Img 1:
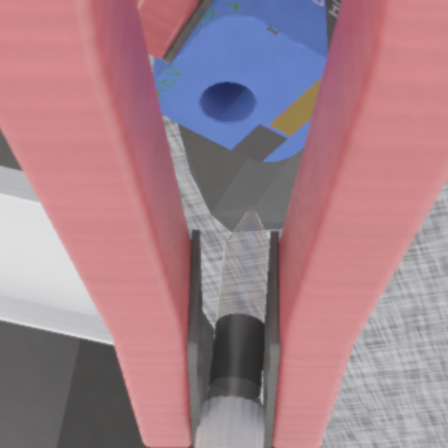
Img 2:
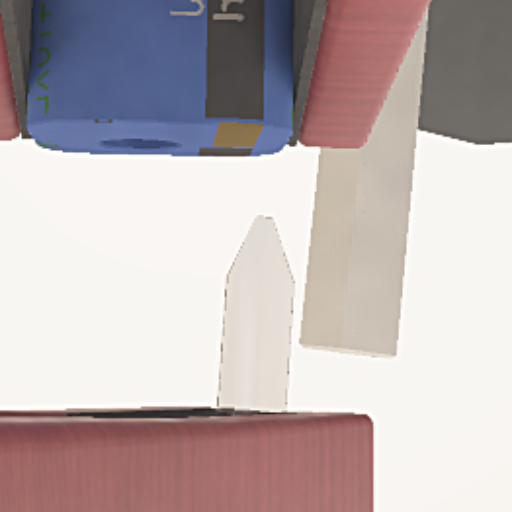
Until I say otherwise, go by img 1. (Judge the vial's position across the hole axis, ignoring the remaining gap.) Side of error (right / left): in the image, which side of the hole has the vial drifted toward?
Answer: Right

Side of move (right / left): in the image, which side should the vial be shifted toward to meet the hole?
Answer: Left

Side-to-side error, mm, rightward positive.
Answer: 4.1 mm

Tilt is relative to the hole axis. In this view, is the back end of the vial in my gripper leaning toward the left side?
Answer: Yes

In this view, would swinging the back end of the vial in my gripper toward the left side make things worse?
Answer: Yes

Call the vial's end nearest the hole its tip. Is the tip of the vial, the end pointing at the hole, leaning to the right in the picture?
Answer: Yes

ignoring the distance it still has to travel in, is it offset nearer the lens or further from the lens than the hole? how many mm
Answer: further from the lens, 19.6 mm
